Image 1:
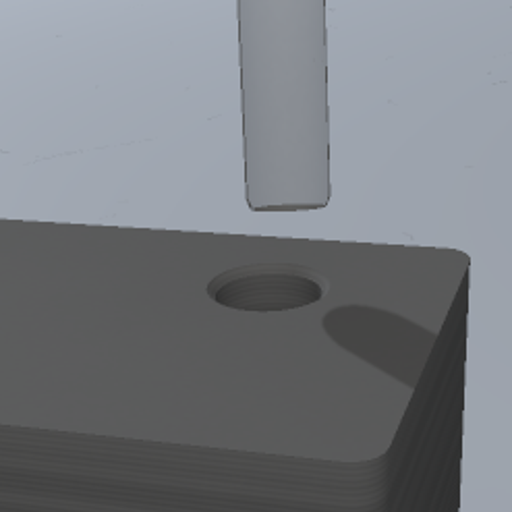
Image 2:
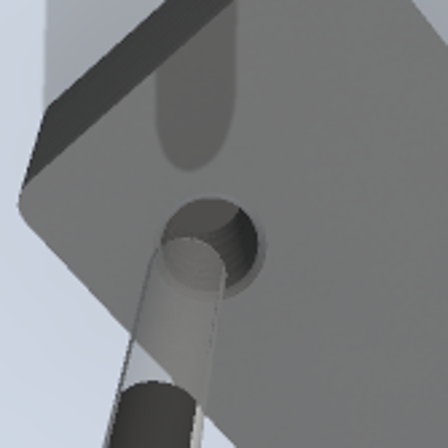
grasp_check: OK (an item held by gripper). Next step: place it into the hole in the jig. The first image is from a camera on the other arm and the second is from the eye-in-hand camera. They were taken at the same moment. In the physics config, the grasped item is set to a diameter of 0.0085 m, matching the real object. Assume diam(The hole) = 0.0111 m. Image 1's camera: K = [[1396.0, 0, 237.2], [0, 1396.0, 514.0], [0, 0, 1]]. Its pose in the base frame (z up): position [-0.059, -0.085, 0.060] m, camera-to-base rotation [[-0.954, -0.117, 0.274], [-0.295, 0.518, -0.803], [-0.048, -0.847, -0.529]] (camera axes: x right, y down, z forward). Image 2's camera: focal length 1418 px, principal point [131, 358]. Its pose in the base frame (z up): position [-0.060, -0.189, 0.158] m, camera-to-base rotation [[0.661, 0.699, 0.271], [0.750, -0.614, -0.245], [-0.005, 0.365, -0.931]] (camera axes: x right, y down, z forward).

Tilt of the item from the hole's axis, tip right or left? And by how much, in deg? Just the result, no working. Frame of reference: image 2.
Right, 9 deg
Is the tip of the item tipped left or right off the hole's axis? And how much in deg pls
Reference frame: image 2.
Right, 9 deg
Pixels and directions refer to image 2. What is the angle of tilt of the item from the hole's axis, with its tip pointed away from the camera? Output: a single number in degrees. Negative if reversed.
-11
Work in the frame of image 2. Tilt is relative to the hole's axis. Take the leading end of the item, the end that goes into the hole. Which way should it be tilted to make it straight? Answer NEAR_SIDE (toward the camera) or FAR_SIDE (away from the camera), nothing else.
FAR_SIDE
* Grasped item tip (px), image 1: [288, 207]
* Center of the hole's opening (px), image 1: [268, 286]
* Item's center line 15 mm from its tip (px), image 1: [282, 51]
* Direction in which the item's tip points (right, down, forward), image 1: [0.05, 0.95, 0.30]
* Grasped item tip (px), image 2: [187, 269]
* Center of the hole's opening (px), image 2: [210, 247]
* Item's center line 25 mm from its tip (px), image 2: [160, 403]
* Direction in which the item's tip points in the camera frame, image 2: [0.13, -0.55, 0.82]
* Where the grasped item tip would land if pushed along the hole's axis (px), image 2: [185, 248]
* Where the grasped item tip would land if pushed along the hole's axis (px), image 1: [290, 279]
